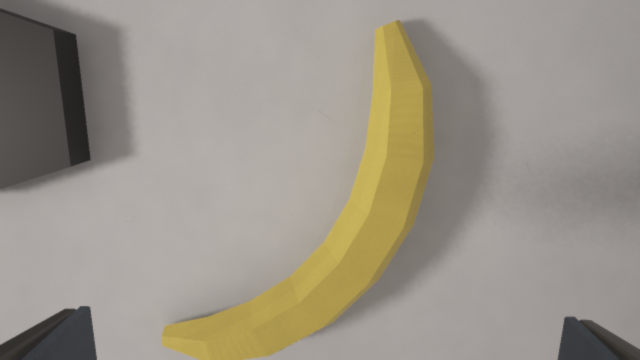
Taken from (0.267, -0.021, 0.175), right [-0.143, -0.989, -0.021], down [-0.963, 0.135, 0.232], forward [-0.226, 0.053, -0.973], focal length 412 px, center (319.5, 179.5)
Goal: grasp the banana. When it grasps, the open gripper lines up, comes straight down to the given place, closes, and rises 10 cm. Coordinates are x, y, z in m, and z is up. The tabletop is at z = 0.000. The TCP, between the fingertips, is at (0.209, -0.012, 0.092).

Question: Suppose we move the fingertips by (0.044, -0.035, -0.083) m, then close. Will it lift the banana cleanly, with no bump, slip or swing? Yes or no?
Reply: Yes

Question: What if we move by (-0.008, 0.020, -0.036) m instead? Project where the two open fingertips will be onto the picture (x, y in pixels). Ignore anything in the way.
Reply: (104, 298) and (433, 305)
